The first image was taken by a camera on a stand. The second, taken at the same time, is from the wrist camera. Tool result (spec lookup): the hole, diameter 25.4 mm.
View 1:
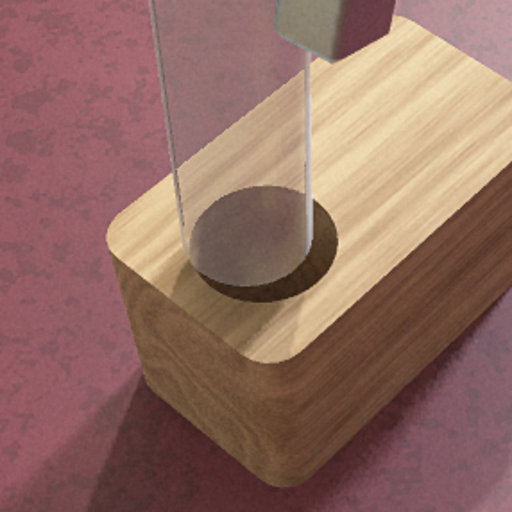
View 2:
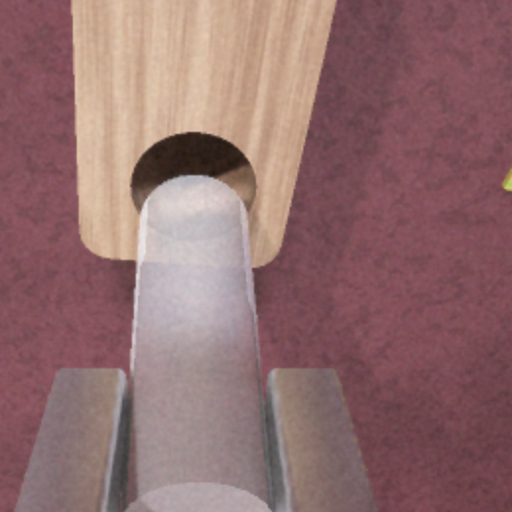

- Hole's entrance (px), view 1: (263, 242)
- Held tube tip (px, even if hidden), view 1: (247, 239)
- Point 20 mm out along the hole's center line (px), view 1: (254, 161)
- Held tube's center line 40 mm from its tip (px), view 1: (233, 50)
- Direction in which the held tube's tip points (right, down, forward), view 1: [-0.03, 0.54, 0.84]
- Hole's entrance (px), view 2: (193, 190)
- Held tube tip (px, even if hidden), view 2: (193, 220)
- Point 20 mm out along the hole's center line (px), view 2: (193, 254)
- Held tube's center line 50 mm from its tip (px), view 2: (196, 403)
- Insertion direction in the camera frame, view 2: [0.00, -0.79, 0.61]
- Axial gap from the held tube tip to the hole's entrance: 4.8 mm
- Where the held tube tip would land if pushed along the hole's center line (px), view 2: (193, 206)
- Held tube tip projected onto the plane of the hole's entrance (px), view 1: (249, 256)

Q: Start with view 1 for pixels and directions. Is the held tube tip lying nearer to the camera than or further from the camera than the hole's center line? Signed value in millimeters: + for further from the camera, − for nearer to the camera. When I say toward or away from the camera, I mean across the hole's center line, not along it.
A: -2.8

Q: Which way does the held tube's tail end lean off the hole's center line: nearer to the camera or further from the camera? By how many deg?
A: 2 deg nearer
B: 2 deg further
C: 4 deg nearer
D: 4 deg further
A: B

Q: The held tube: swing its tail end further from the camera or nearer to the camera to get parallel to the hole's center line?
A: Nearer

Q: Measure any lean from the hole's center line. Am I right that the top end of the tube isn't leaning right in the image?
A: No

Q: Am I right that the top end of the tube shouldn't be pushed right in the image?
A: Yes
